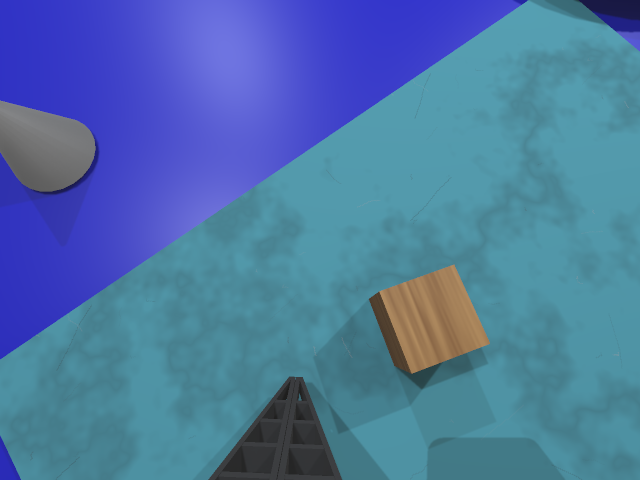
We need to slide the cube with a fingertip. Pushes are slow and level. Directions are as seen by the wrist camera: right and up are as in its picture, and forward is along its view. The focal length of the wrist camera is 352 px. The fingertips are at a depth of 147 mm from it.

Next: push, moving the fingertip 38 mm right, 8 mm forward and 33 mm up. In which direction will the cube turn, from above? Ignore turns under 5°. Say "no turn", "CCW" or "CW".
CW
